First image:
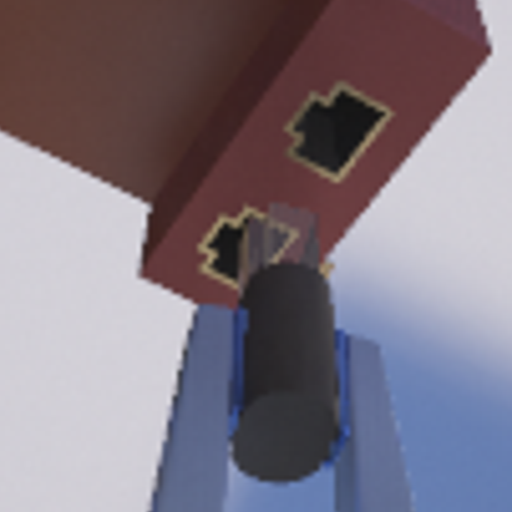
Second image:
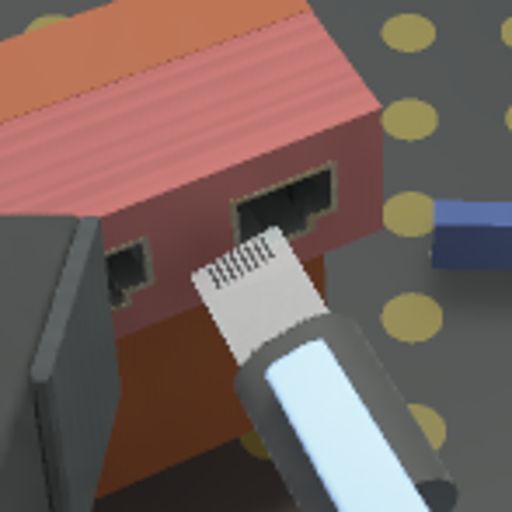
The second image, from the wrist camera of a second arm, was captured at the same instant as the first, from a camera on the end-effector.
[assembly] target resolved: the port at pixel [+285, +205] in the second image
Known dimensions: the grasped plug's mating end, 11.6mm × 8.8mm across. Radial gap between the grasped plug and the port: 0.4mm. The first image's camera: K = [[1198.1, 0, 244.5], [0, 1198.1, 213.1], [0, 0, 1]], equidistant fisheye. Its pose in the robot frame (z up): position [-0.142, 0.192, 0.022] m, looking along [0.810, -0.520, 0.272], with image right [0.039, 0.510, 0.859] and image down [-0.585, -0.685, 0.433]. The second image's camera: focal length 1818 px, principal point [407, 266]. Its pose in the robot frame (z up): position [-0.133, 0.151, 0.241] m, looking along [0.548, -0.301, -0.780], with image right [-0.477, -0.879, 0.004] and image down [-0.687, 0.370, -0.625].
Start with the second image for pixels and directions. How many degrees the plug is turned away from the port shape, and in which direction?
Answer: 16° counterclockwise
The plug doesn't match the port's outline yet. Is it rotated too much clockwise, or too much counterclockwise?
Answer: It's rotated too much counterclockwise.
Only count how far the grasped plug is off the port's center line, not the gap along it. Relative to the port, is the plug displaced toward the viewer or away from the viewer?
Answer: Toward the viewer
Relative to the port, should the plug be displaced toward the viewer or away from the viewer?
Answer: Away from the viewer
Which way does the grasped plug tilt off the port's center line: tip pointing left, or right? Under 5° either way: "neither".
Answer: neither
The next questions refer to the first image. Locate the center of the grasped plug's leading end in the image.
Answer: [282, 239]
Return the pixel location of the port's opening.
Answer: [248, 251]
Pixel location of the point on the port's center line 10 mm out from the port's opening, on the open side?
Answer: [246, 293]
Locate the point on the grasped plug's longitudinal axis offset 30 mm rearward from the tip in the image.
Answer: [283, 383]
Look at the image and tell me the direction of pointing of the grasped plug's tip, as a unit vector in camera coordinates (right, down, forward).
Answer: [0.02, -0.57, 0.82]
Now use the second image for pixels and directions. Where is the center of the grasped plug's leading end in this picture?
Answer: [241, 263]
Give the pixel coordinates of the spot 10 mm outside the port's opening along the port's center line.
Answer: [322, 262]
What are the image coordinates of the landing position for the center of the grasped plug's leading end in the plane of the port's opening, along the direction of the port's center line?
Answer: [219, 228]
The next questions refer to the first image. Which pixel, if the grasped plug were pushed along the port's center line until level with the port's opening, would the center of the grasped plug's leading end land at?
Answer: [283, 213]
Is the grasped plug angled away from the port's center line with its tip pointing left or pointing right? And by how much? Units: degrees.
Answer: left, 1°
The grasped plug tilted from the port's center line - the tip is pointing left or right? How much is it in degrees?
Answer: left, 1°
